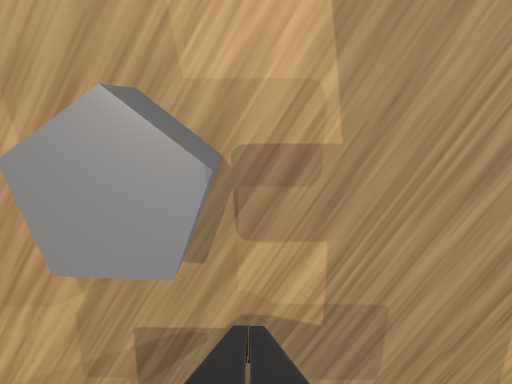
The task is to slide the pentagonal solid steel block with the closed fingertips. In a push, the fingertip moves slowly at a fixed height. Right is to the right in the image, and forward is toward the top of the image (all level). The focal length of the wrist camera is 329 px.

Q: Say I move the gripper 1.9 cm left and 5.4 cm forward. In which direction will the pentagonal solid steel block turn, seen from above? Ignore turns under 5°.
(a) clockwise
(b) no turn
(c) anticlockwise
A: c
